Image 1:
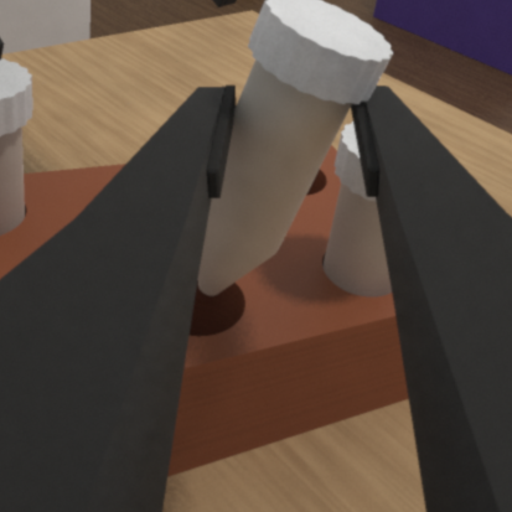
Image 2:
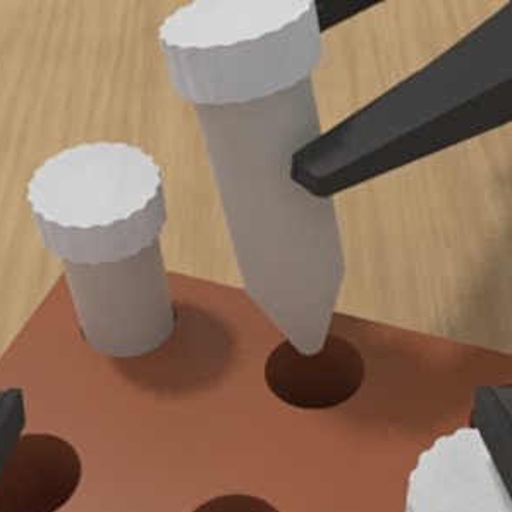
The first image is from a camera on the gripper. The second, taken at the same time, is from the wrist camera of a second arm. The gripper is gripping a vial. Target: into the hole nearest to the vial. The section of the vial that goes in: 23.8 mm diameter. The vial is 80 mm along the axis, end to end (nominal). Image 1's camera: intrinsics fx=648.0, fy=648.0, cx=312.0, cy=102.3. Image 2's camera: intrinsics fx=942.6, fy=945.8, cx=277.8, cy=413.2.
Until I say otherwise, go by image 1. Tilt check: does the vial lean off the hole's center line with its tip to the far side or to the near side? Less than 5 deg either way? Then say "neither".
neither
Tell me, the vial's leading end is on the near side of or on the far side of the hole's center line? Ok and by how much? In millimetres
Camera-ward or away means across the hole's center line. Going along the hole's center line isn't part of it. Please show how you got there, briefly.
Image 1: tip at [209, 287], hole at [199, 300]
Image 2: tip at [310, 346], hole at [314, 370]
Let g be the gap along the axis, d the offset away from image 1's camera, and s the offset to the right in image 1
s ≈ 2.1 mm
In image 1 it looks 3.7 mm out along the axis: 0.72 g + 0.69 d - 0.01 s = 3.7
In image 2 it looks 5.6 mm out along the axis: 0.65 g - 0.56 d + 0.52 s = 5.6
Solving: g = 6.1 mm, d = -1.0 mm
So: Near side, 1.0 mm
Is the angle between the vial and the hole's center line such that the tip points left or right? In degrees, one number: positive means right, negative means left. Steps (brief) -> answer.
Tip at [209, 287]
50 mm back along its center line: [278, 136]
If it were straight, that would be at [230, 123]
The difference has a component of 49.8 px right
At about 4.29 px/mm, that's 49.8 / 4.29 = 11.6 mm
Its tail end leans asin(11.6 / 50) = 13° that way, so its tip points left
So: -13
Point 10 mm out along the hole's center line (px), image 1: [203, 272]
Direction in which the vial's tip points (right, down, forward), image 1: [-0.39, 0.82, 0.41]
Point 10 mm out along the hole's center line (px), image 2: [313, 342]
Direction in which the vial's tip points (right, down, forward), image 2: [0.20, 0.73, 0.65]
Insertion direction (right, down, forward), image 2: [0.05, 0.61, 0.79]
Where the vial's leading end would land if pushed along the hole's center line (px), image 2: [311, 363]
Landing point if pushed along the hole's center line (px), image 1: [207, 304]
